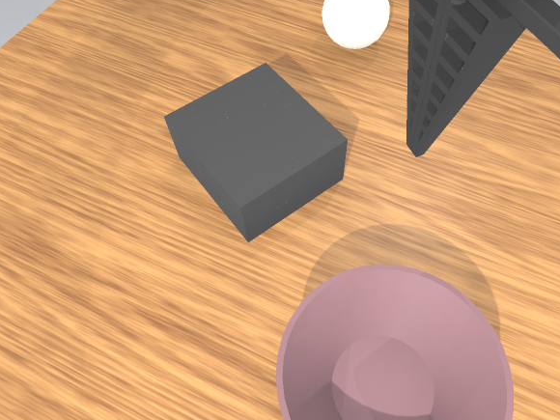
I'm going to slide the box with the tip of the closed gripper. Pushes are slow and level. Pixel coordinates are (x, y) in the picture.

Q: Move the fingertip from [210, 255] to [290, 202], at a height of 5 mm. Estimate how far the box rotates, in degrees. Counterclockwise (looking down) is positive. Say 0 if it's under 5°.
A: 31
